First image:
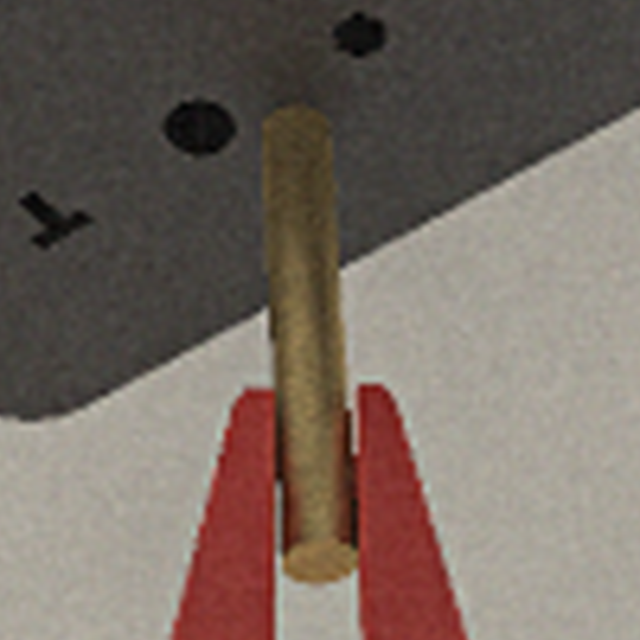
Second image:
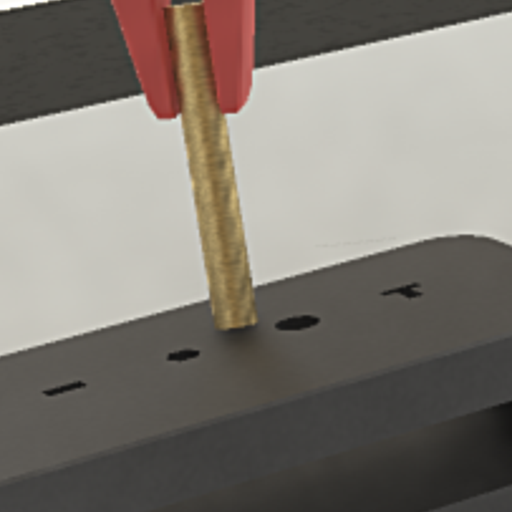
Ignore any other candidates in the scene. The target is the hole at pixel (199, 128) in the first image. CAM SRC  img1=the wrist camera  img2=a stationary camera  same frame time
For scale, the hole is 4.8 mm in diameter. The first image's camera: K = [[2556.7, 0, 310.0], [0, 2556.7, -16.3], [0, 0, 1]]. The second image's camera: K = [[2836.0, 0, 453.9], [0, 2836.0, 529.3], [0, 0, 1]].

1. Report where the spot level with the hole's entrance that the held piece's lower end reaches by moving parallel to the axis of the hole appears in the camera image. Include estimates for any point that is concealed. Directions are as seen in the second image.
(237, 328)
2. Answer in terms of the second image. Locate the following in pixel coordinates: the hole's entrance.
(297, 323)
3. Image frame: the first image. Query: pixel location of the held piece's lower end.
(295, 129)
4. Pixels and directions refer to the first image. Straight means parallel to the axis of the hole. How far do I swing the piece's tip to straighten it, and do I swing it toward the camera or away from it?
9°, away from the camera
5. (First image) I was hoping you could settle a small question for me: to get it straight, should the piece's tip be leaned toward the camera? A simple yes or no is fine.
No
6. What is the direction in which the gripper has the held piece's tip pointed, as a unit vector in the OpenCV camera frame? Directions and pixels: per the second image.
[0.14, 0.96, 0.23]
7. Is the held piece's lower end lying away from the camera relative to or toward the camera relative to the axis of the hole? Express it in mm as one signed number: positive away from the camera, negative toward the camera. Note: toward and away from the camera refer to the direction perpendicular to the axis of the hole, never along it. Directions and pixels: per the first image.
-0.4
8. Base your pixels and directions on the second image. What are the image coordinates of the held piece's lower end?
(236, 324)
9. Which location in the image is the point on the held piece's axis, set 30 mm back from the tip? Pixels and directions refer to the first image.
(318, 518)
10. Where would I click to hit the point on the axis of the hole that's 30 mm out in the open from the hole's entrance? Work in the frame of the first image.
(186, 466)
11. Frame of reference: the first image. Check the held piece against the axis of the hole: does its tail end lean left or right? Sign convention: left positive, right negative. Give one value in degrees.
-2
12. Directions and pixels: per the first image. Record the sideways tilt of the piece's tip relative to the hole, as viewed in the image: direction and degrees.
Left, 2°
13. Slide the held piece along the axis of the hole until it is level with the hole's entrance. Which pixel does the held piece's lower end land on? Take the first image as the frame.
(295, 124)
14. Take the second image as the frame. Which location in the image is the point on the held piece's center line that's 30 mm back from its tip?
(189, 33)
